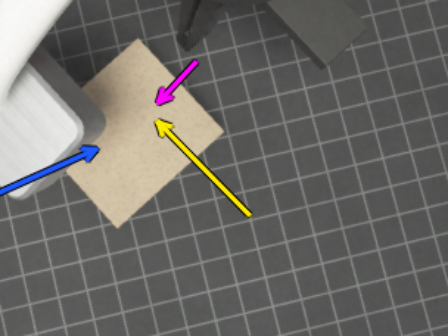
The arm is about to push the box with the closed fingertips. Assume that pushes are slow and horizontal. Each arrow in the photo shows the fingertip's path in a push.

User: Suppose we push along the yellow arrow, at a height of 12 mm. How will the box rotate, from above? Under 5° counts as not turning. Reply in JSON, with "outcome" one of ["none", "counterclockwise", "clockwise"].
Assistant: {"outcome": "counterclockwise"}
